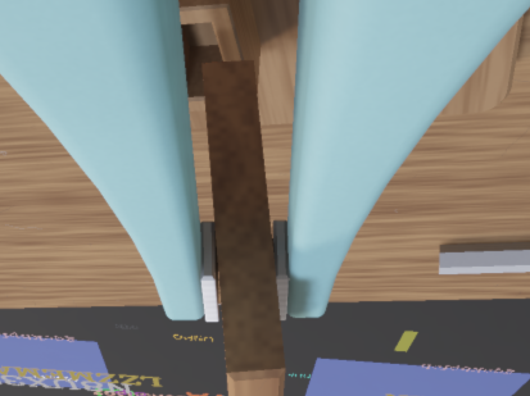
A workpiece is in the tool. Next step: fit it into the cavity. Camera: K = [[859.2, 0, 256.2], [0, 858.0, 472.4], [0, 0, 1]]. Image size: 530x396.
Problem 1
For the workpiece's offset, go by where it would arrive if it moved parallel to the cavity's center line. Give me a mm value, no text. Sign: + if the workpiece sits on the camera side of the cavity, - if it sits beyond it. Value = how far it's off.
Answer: 1.1
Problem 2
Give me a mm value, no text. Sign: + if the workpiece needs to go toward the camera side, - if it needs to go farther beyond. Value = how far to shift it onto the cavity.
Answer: -1.1
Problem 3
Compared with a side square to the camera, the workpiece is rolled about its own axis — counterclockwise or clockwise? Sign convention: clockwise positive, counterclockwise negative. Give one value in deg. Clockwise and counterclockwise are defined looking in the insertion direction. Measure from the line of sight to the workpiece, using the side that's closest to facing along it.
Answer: 2
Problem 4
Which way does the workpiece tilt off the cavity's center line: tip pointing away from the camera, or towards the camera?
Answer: away
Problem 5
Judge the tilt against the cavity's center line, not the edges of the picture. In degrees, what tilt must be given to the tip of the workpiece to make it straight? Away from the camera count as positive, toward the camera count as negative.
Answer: -5°
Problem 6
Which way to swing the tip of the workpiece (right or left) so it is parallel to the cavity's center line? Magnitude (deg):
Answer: right, 8 degrees
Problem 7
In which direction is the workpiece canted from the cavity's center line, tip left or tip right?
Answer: left
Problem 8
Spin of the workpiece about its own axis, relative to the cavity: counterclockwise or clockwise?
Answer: clockwise
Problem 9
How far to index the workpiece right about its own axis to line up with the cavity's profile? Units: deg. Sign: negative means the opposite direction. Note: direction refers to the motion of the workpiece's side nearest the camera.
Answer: -10
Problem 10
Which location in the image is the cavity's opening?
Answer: (197, 64)
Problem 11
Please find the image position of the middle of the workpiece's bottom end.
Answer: (228, 95)
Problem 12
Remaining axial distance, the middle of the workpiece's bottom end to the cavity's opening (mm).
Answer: 6.0 mm
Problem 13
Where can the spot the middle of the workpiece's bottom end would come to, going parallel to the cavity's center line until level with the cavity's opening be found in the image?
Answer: (231, 64)
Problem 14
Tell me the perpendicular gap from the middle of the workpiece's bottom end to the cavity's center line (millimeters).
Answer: 5.9 mm
